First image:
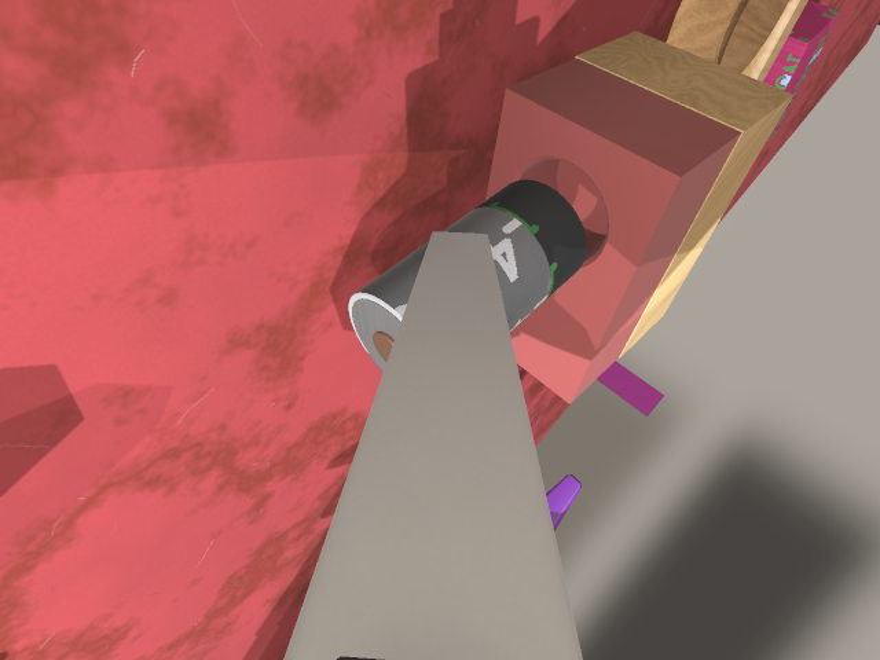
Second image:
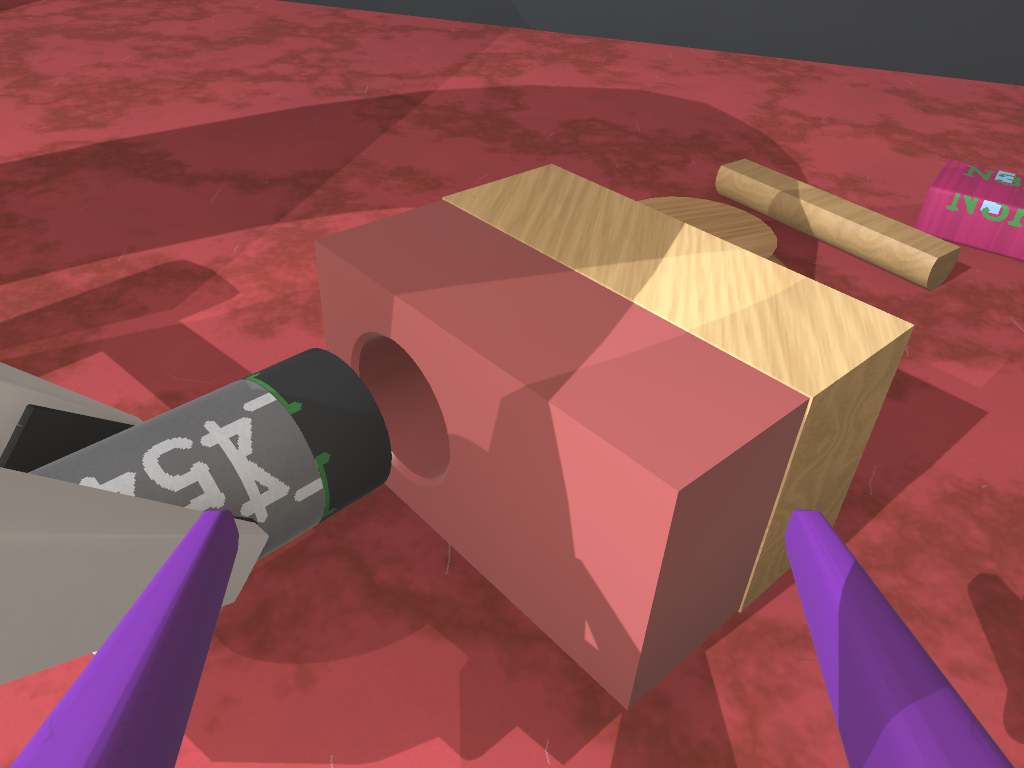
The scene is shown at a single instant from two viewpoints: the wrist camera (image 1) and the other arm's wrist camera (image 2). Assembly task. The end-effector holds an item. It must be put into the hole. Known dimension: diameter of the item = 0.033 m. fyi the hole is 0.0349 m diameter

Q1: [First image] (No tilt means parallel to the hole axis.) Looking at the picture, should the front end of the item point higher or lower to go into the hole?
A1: lower

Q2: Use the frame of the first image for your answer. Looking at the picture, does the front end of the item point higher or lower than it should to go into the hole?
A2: higher

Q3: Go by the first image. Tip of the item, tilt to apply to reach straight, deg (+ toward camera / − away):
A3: -3.7°

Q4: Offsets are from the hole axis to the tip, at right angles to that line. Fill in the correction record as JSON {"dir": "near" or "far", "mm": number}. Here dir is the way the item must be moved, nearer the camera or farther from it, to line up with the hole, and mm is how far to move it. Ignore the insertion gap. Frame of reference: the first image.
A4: {"dir": "far", "mm": 3}
